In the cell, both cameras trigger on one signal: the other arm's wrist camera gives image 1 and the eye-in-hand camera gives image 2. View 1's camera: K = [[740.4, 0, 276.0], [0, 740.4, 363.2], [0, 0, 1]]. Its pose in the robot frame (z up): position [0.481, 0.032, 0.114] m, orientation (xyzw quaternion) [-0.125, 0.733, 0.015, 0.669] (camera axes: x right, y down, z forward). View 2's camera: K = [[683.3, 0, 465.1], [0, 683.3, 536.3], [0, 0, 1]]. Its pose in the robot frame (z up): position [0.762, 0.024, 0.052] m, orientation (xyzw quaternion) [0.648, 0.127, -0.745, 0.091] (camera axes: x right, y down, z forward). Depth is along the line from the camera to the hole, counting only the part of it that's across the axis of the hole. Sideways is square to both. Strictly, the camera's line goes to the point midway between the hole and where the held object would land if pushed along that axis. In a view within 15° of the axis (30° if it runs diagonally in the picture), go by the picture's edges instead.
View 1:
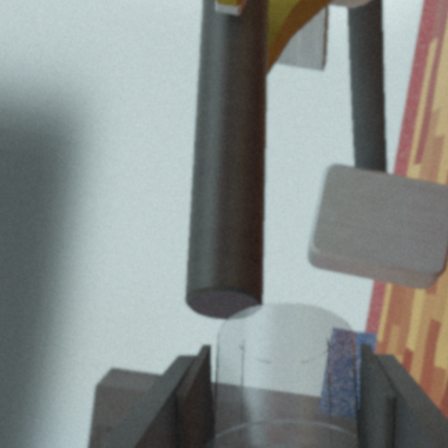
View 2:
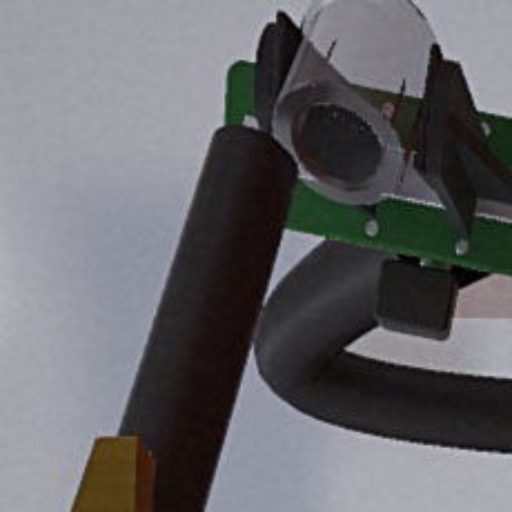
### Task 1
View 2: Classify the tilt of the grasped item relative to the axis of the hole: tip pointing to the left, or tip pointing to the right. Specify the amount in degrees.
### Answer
4° left
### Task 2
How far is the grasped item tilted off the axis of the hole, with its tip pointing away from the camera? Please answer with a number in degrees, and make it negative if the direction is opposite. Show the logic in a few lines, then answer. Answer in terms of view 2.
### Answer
Tip at (256, 156)
50 mm back along its center line: (180, 409)
If it were straight, that would be at (160, 385)
The difference has a component of 19.2 px further from the camera
At about 2.67 px/mm, that's 19.2 / 2.67 = 7.2 mm
Its back end leans asin(7.2 / 50) = 8° that way, so its tip points nearer to the camera
=> -8
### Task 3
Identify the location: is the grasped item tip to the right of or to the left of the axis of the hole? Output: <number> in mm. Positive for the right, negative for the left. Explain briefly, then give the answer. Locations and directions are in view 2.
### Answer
Tip at (256, 156), hole at (339, 149)
Gap along the axis ≈ 9.8 mm
Pushed straight in, it lands at (272, 119)
Its miss has a component of 74.0 px to the left
Scale that way ≈ 5.83 px/mm
Offset = 74.0 / 5.83 = 12.7 mm
=> -12.7
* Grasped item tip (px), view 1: (224, 306)
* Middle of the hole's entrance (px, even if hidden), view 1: (285, 339)
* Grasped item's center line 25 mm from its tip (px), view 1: (228, 198)
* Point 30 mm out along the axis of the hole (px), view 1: (285, 216)
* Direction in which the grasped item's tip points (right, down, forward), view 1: [-0.01, 0.94, -0.33]
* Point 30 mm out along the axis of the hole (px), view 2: (295, 270)
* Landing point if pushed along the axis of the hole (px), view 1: (222, 348)
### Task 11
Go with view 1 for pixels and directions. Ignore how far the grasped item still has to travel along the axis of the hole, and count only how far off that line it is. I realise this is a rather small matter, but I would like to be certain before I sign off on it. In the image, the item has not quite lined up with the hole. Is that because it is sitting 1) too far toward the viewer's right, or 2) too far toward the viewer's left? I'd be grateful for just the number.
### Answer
2
